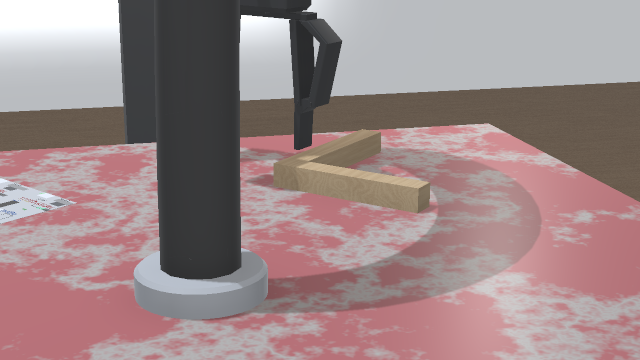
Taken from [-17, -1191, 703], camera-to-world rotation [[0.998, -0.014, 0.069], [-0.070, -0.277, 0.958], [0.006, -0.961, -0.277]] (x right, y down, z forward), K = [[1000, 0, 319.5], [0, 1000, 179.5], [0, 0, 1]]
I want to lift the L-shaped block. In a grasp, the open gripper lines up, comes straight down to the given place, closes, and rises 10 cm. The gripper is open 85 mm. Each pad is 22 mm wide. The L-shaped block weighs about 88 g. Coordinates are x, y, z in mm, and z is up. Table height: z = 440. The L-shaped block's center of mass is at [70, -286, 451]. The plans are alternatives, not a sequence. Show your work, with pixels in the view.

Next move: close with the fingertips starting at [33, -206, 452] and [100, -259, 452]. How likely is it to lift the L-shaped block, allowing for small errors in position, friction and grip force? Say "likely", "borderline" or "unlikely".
Open fingertips: [300, 147] and [371, 160]
Their height above the table: 12 mm
Way in: clear.
The fingers overlap it by 10 mm from their tips.
Width at the pads: 23 mm
Once gripped, the pads press on it head-on.
Weight: about 88 g
Center of mass: [342, 169], 52 mm horizontally from the middle of where it's gripped
The pads can hold that.
Answer: likely

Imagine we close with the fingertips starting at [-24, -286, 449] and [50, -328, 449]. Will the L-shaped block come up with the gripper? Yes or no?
Open fingertips: [243, 172] and [325, 183]
Their height above the table: 9 mm
Way in: a finger hits the L-shaped block at [331, 167].
Answer: No
